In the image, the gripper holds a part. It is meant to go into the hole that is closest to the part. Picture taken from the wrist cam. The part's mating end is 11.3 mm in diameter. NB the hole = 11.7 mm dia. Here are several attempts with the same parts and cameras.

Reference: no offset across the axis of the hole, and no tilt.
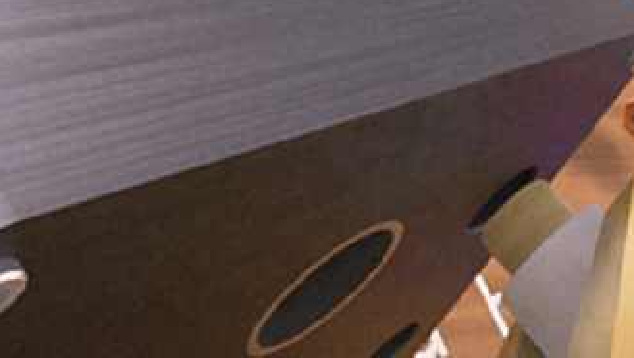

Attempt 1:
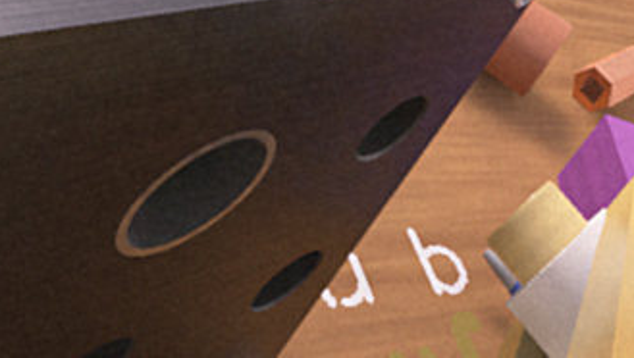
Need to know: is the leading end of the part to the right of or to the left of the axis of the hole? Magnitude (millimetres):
Right, 5 mm
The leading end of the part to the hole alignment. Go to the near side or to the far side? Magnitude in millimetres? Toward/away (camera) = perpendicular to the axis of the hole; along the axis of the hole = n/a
Far side, 3 mm
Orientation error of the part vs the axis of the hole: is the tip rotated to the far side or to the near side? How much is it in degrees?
Near side, 11°
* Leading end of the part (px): [517, 210]
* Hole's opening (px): [393, 128]
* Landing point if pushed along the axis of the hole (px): [417, 96]
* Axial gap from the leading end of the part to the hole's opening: 21 mm

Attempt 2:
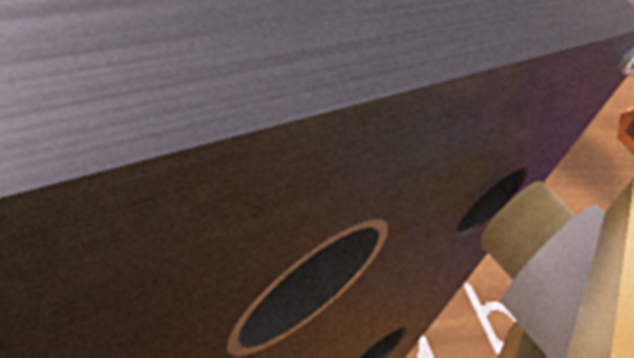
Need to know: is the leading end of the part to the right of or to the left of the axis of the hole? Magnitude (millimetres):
Right, 1 mm
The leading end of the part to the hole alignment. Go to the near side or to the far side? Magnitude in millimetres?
Near side, 1 mm
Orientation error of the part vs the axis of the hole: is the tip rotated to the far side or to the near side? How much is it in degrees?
Near side, 1°
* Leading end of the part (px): [511, 211]
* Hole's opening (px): [492, 202]
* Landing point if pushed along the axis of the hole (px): [499, 198]
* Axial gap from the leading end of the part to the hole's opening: 2 mm

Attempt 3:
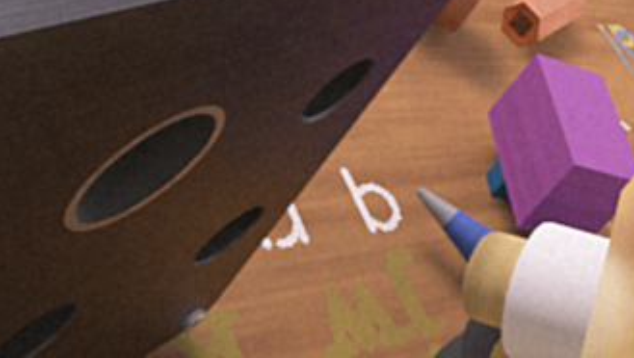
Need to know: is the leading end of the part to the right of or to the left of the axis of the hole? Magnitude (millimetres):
Left, 2 mm
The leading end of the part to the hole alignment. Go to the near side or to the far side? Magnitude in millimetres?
Near side, 2 mm
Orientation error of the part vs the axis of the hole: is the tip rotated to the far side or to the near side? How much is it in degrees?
Far side, 21°
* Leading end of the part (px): [482, 273]
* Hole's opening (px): [339, 90]
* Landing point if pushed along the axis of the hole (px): [332, 102]
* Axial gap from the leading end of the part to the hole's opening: 32 mm

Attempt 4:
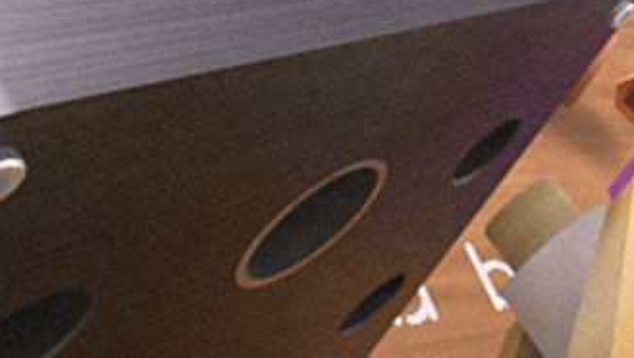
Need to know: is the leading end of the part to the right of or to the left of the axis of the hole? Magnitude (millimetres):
Left, 2 mm
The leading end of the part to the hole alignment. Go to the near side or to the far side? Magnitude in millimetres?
Far side, 2 mm
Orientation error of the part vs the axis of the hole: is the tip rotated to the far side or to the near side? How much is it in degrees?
Near side, 3°
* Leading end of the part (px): [517, 203]
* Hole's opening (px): [487, 151]
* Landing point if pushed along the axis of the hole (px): [475, 156]
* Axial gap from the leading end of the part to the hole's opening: 9 mm

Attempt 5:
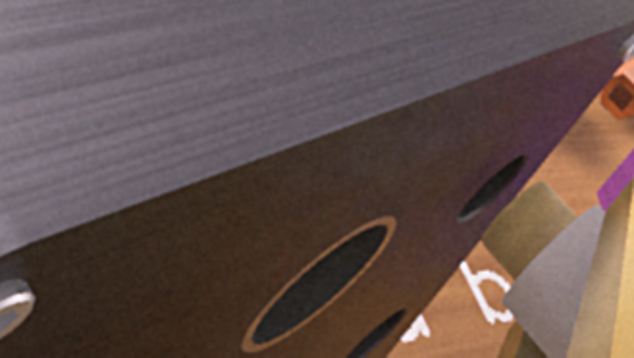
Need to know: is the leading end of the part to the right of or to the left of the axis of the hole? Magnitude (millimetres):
0 mm
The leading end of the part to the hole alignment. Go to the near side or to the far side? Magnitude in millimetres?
0 mm
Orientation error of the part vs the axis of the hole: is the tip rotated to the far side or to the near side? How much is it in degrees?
0°
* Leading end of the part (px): [512, 210]
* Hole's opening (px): [493, 188]
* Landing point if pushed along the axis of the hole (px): [492, 188]
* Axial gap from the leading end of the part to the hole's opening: 4 mm

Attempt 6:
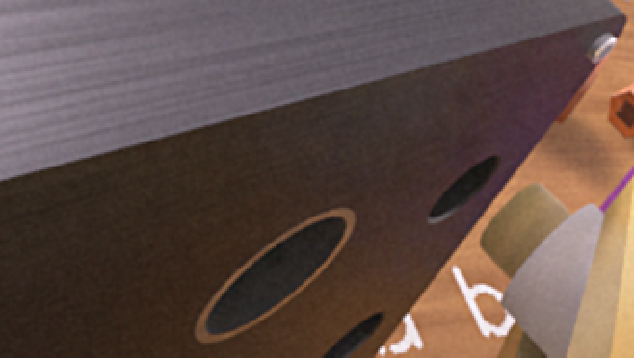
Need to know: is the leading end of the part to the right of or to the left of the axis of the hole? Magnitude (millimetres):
Right, 2 mm
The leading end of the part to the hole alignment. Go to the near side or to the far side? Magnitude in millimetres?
Near side, 1 mm
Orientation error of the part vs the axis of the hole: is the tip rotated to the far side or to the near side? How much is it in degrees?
Far side, 1°
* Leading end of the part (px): [509, 213]
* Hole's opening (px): [465, 189]
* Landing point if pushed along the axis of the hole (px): [478, 178]
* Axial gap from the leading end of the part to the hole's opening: 6 mm

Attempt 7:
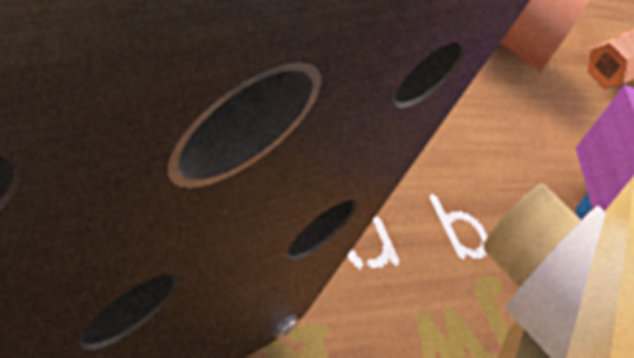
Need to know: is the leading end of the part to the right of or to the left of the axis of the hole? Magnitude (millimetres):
Left, 4 mm
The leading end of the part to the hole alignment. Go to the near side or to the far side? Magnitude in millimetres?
Far side, 1 mm
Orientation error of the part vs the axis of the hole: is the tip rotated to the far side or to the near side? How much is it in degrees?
Near side, 6°
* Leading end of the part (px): [512, 214]
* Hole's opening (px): [430, 74]
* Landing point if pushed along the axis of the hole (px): [406, 93]
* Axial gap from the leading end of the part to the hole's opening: 23 mm
